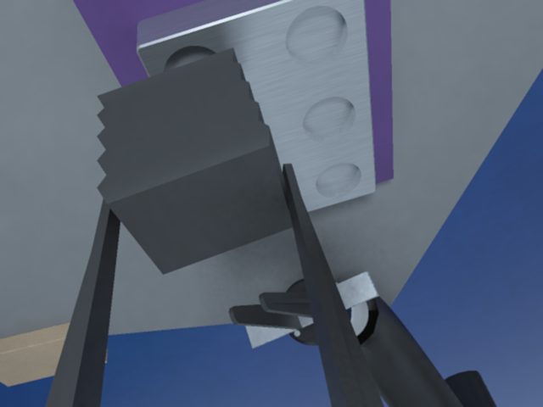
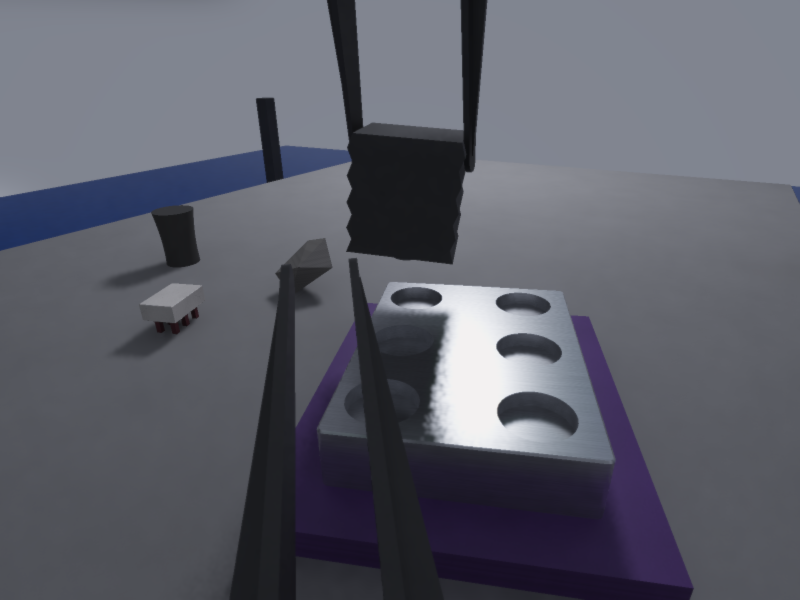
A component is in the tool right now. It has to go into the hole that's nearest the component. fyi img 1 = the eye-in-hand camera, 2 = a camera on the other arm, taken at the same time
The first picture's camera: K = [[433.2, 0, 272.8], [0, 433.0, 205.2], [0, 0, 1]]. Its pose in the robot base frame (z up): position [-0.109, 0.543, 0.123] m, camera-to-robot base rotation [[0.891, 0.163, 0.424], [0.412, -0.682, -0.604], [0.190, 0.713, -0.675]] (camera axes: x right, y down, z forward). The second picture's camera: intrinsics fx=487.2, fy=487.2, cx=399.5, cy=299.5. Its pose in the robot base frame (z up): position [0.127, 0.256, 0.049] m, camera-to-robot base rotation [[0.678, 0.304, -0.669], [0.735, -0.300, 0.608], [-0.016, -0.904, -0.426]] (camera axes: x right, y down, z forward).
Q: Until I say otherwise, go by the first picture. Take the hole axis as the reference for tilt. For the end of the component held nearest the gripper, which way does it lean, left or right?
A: right
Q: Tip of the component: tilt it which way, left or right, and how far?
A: 5° to the right
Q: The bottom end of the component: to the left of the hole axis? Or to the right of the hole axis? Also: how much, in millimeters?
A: left, 7.2 mm
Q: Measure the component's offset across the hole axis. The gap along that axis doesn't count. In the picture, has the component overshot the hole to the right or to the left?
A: It has overshot to the left.
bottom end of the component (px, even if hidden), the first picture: [184, 107]
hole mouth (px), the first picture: [195, 75]
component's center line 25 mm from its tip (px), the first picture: [192, 140]
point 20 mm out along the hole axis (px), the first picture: [199, 97]
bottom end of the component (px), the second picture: [404, 255]
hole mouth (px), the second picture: [416, 297]
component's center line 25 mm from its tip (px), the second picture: [407, 213]
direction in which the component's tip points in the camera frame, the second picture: [-0.06, 0.89, 0.45]
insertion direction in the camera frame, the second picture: [0.02, 0.90, 0.43]
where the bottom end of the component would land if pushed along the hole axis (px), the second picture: [405, 296]
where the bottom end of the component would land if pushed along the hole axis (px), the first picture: [181, 78]
